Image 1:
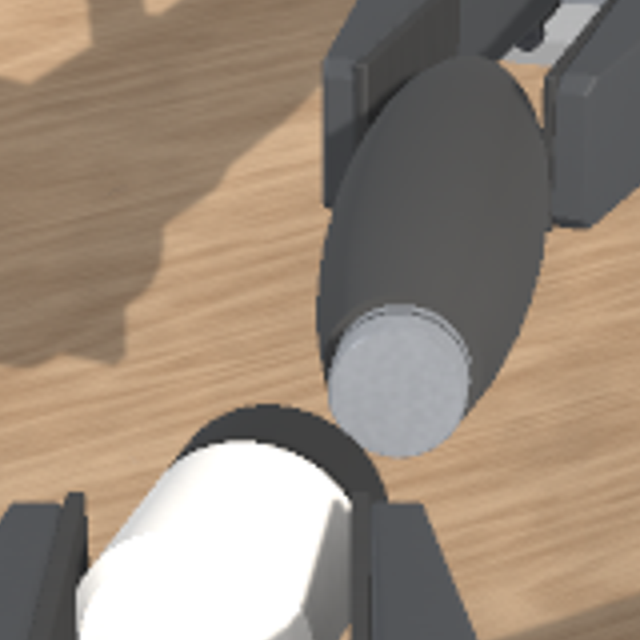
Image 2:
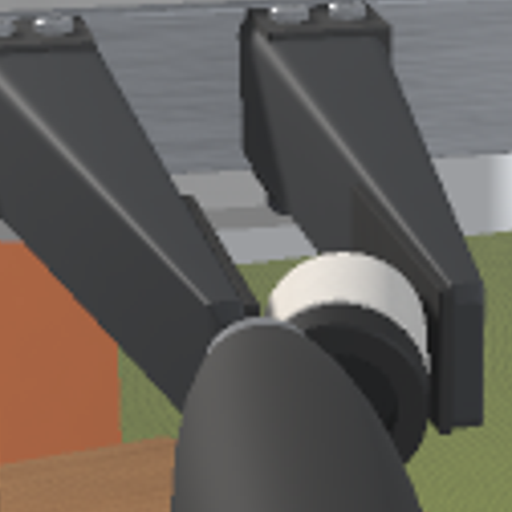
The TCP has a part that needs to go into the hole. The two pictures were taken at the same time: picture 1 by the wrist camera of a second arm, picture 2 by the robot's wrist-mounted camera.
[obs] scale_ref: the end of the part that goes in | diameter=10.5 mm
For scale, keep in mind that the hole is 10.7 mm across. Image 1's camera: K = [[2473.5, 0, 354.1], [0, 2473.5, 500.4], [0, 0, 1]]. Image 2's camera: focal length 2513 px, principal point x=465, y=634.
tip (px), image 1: x=395, y=395
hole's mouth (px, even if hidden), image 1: x=281, y=508
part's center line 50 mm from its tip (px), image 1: x=447, y=197
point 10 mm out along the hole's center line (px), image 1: x=314, y=457
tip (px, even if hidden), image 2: x=260, y=370
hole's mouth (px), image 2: x=340, y=409
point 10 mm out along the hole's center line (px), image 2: x=338, y=448
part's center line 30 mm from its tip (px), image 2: x=289, y=495
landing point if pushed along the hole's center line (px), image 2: x=264, y=343
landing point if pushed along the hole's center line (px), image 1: x=372, y=433
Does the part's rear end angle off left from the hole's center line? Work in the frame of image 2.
no
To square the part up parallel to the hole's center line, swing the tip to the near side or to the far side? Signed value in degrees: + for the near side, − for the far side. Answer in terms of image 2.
+1
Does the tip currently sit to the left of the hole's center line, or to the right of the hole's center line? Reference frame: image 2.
left
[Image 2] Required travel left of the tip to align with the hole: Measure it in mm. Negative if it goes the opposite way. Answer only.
-7.6
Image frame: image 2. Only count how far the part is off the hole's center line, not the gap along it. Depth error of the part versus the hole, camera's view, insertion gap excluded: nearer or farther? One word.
nearer
